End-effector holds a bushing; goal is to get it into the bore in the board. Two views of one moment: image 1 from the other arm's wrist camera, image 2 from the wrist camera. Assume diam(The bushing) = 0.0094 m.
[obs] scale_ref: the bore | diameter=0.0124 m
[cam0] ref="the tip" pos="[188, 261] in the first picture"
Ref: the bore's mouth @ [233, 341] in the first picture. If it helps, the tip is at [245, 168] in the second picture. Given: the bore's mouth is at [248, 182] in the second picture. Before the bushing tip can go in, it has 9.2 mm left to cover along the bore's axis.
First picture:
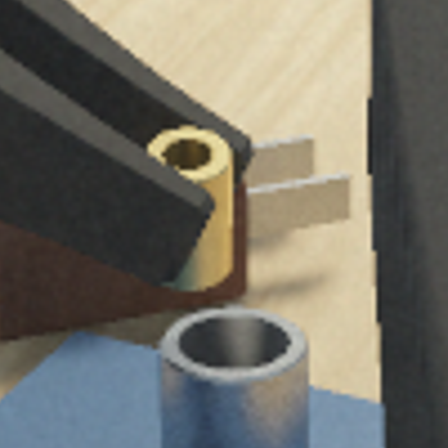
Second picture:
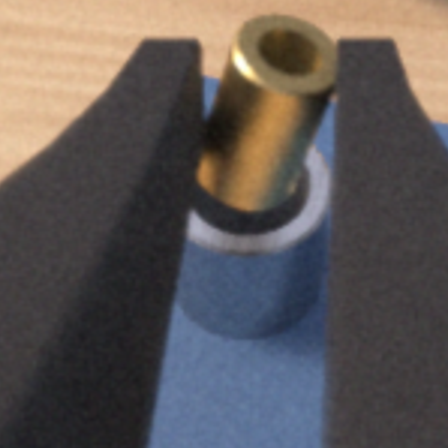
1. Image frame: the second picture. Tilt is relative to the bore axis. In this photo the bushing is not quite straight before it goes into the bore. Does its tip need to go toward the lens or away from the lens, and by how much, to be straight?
Away from the lens, 4°

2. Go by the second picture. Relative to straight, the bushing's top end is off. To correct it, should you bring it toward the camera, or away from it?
toward

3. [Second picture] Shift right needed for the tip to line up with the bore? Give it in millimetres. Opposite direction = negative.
0

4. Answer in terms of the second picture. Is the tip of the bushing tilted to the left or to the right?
The tip is tilted to the left.

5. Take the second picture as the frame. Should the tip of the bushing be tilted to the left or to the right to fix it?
The tip should be tilted to the right.

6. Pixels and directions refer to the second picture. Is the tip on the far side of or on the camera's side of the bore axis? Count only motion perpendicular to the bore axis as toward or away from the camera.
camera's side

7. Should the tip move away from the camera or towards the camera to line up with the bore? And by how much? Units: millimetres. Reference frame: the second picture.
5 mm away
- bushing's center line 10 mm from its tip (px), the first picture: [188, 190]
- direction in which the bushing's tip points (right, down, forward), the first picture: [-0.01, 0.82, 0.58]
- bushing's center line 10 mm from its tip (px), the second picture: [274, 93]
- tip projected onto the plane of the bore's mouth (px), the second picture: [245, 225]
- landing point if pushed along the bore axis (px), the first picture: [189, 336]

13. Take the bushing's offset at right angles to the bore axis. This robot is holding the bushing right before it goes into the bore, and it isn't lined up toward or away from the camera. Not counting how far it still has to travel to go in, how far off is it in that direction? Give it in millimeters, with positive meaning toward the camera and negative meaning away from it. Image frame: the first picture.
-1 mm
